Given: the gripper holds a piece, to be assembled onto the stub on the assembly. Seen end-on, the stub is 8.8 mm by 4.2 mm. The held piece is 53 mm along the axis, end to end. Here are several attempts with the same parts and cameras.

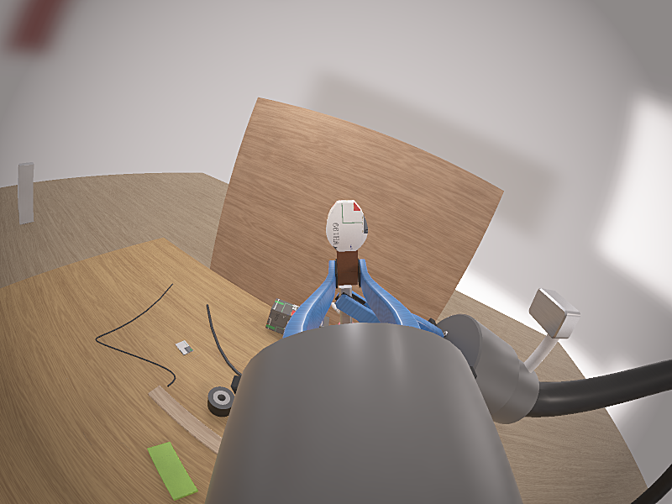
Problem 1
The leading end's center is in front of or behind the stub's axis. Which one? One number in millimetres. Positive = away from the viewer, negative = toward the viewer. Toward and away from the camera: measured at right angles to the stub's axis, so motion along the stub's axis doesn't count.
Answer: -0.1
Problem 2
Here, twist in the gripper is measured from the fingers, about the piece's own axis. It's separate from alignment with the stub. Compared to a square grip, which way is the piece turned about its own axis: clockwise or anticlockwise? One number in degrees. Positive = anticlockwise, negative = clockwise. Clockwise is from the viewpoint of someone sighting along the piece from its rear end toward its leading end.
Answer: 0
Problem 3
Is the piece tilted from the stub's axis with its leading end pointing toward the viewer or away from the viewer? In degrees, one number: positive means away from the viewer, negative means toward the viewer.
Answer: -2

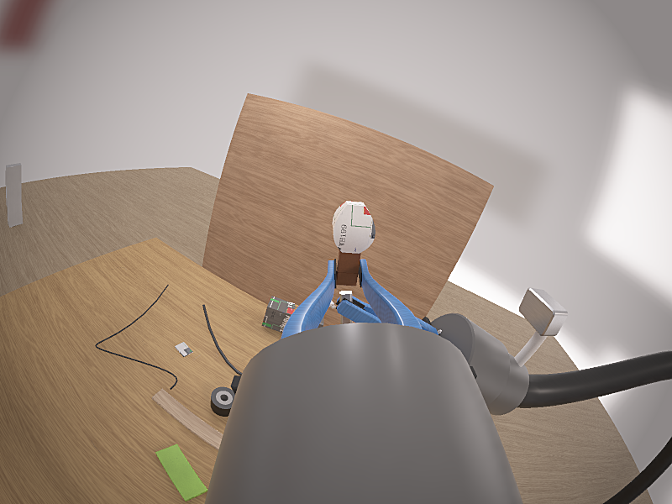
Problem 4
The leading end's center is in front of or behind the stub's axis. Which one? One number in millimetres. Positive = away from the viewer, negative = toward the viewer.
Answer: -4.9
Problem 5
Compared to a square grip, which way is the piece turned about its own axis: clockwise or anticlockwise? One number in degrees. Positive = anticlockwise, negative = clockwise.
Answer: 2

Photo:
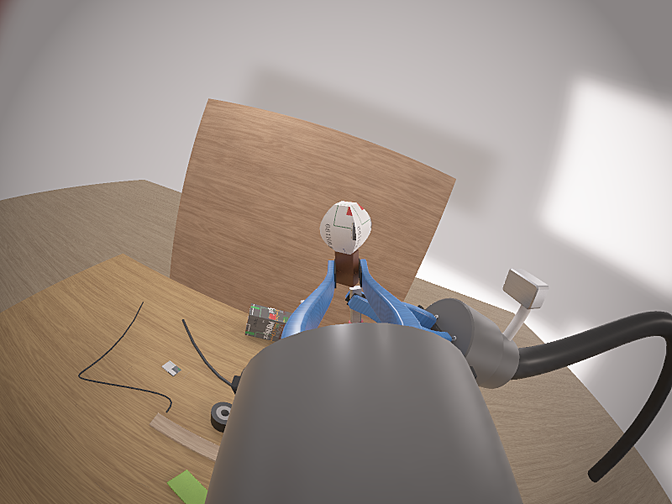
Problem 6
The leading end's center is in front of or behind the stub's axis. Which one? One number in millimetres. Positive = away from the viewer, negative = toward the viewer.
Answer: -11.3
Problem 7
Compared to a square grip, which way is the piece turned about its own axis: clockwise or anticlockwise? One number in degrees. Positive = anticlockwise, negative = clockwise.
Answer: -31
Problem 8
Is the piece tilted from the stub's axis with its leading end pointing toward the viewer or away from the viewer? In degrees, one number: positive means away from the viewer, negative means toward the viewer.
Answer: 1

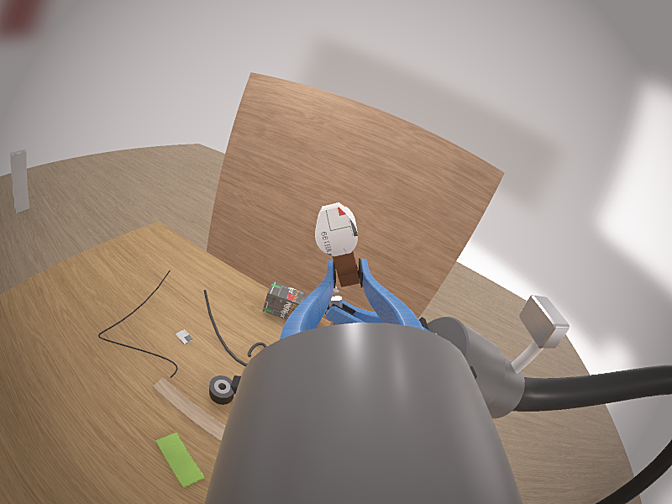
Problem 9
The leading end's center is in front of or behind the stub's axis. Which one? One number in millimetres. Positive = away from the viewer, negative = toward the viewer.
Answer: 4.1
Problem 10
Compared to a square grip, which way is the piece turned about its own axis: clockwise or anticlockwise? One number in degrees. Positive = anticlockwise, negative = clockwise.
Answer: 0
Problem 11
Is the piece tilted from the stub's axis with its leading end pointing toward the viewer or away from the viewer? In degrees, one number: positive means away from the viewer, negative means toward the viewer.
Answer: -2

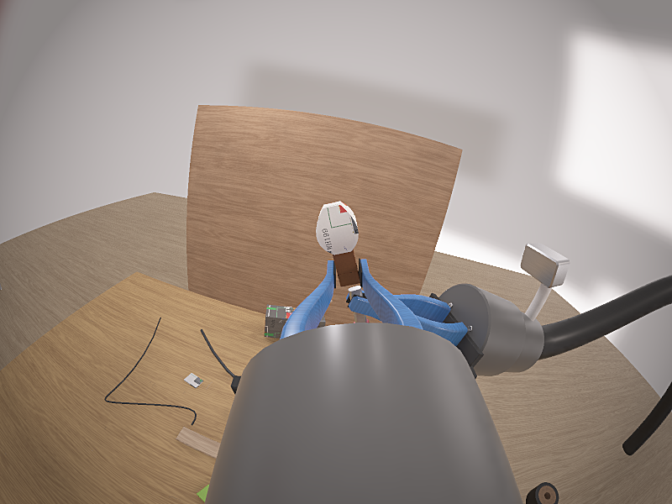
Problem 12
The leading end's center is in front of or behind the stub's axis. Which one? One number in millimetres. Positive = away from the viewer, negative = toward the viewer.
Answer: 0.9
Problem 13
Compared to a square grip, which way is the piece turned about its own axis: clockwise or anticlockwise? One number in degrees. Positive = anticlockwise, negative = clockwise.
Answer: 0
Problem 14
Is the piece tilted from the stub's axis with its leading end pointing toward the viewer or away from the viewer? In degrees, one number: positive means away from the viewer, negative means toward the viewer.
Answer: -4

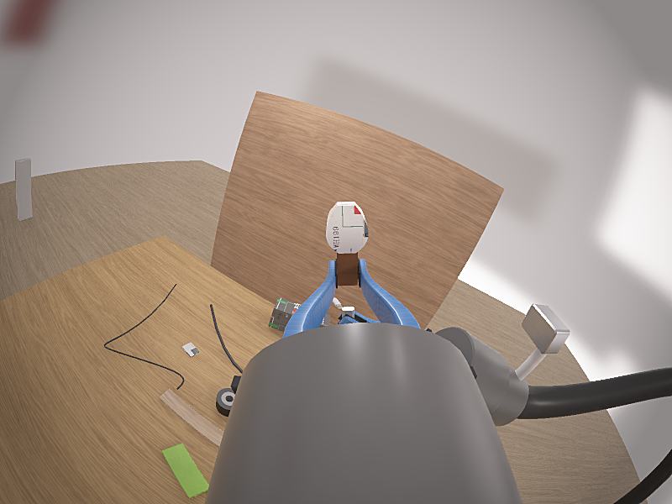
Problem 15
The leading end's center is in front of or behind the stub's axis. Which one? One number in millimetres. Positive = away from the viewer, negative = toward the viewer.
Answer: 0.0
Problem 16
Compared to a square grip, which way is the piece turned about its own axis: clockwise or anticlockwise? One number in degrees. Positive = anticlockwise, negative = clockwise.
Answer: 0
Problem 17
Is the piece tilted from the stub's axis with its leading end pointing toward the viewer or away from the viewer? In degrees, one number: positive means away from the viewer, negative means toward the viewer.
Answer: 0

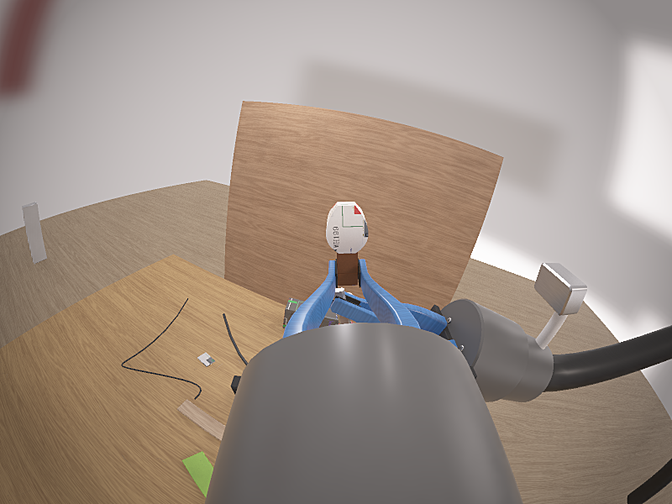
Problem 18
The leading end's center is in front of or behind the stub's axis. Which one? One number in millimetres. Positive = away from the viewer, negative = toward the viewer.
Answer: -1.0
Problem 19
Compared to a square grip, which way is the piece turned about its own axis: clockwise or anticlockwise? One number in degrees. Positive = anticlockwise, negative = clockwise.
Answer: 0
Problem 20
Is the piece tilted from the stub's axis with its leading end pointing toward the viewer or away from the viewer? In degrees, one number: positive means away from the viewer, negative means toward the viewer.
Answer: 1

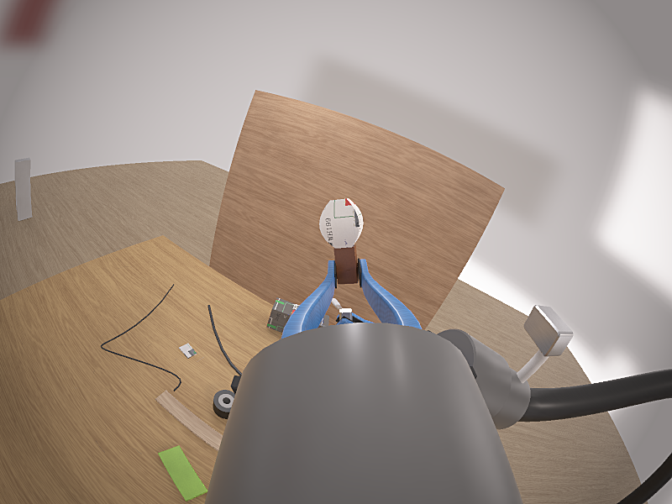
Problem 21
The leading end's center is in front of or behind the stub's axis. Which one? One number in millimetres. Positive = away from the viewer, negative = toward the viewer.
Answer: 2.9
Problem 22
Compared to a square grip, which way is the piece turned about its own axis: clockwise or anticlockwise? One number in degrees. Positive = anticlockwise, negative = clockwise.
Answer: -11
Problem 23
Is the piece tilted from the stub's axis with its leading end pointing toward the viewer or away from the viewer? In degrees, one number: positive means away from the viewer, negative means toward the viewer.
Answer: -15
